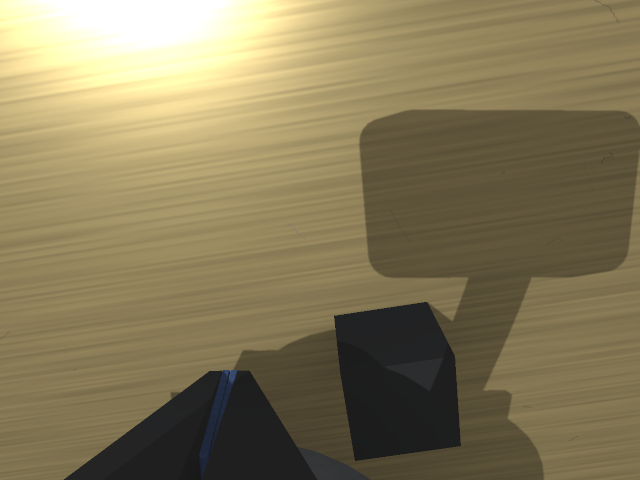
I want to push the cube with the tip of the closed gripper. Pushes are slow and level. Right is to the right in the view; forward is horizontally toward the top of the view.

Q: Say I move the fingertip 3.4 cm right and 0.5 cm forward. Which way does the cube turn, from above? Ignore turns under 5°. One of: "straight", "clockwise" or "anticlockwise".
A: clockwise
